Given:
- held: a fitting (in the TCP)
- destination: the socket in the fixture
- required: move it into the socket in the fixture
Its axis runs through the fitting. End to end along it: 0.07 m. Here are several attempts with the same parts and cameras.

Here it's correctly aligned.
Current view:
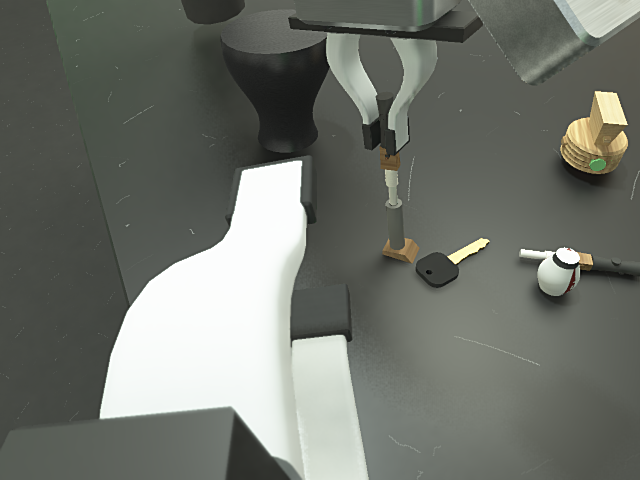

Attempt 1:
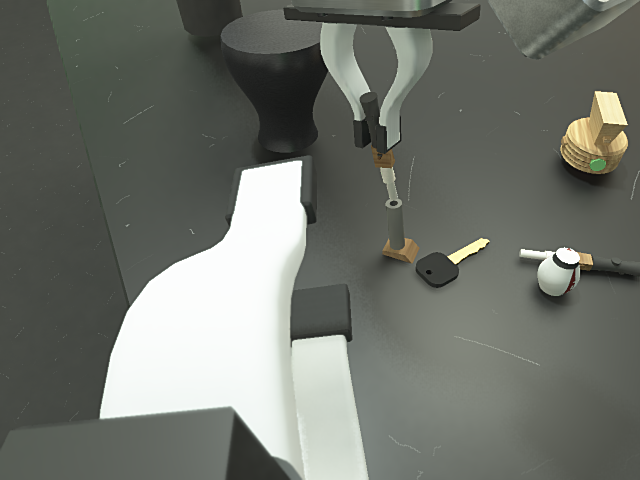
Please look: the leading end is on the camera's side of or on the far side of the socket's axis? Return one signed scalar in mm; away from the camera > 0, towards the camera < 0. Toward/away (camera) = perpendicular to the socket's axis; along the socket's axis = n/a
-1.3
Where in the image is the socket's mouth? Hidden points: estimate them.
[393, 203]
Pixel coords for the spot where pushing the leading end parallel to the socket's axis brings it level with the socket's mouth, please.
[394, 204]
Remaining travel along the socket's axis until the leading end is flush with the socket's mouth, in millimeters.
5.4 mm

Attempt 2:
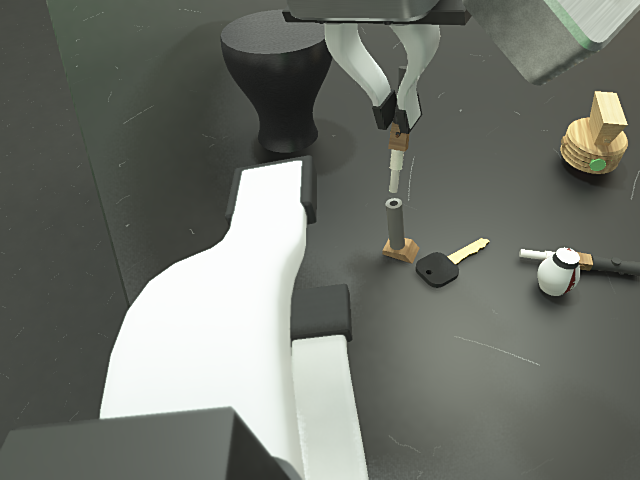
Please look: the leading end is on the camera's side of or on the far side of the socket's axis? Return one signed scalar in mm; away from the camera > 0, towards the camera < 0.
-1.5
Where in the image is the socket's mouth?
[393, 203]
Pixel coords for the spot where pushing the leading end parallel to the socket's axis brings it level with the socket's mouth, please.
[394, 204]
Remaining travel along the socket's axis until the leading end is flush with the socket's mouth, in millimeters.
10.3 mm

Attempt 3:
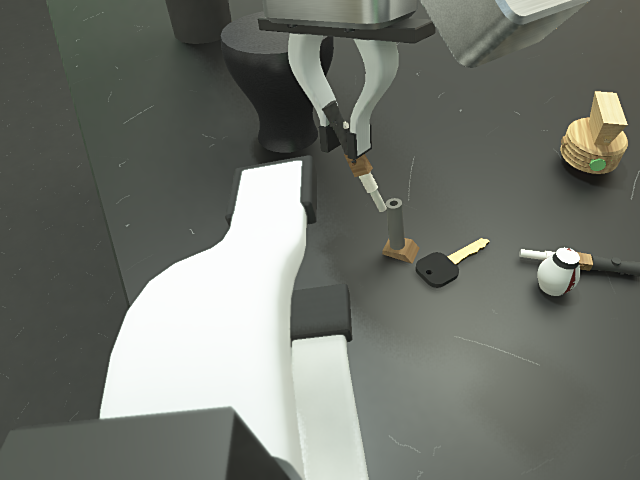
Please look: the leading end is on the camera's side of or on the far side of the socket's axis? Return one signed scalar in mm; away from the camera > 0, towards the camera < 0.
-8.2
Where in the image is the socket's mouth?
[393, 203]
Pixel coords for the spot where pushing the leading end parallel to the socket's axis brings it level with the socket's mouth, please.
[383, 212]
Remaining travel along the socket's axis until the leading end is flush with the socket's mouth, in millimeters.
2.3 mm

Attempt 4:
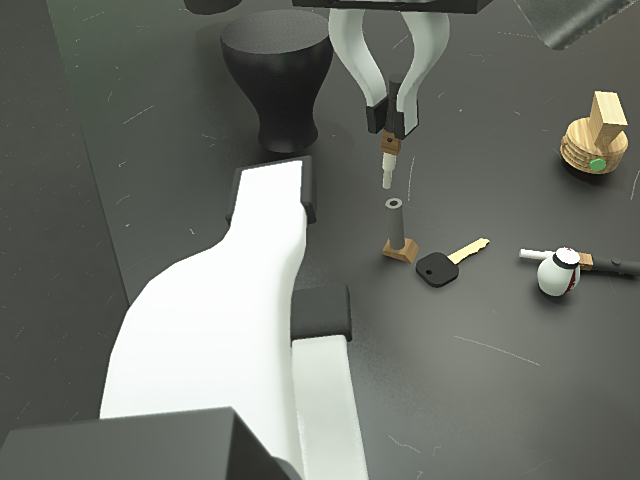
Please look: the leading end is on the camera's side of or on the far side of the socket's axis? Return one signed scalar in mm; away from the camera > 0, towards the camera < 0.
+2.3
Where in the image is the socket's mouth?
[393, 203]
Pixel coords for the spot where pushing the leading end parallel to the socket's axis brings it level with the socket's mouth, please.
[388, 201]
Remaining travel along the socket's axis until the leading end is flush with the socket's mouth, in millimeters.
11.8 mm
